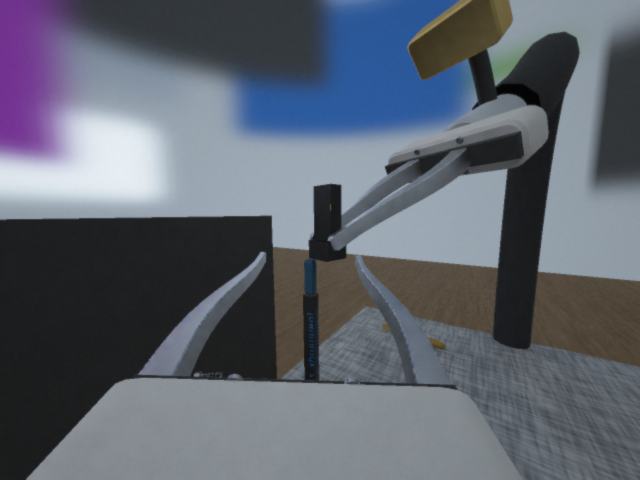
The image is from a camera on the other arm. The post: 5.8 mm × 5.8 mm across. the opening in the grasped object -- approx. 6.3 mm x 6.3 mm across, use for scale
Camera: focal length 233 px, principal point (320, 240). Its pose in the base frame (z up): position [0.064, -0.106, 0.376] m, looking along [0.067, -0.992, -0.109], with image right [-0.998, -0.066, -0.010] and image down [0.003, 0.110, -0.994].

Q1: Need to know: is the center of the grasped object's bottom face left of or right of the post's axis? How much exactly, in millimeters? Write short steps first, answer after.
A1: Bottom at (327, 258), post at (310, 259)
Gap along the axis ≈ 1.7 mm
Pushed straight on, it lands at (327, 261)
Its miss has a component of 17.5 px right
Scale that way ≈ 1.69 px/mm
Offset = 17.5 / 1.69 = 10.4 mm
So: right, 10.4 mm
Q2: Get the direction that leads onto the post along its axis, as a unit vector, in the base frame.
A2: [0.00, 0.00, -1.00]
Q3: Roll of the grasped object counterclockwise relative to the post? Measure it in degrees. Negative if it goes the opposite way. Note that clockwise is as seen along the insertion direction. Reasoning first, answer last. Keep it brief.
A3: Across its bottom, its midline runs from (317, 260) to (337, 256)
Matched to the post, that would run from (321, 260) to (332, 255)
So it's rolled about 24° clockwise
So: -24
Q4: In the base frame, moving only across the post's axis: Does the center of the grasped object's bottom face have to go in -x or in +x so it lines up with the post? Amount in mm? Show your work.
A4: Move right ≈ -10.4 mm, along [-1.00, -0.07, 0.00]
Move away from the camera ≈ 4.9 mm, along [0.07, -1.00, 0.00]
x: -10.4 × -1.0 + 4.9 × 0.07 = 10.7 mm
So: +x, 10.7 mm
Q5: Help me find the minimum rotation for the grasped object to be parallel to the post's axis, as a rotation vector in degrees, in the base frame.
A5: [0, 0, 0]
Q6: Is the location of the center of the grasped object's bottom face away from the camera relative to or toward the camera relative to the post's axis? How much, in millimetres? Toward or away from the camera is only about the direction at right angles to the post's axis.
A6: Unclear from this view: probably between 8.0 mm toward and 5.0 mm away. I'd look again from closer, or from another side.
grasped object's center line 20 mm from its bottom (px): (327, 223)
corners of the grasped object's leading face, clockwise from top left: (308, 258), (328, 254), (347, 258), (326, 262)
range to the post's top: 14.1 cm
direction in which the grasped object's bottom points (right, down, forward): [0.01, 0.99, 0.11]
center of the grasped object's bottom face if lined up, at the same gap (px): (310, 256)
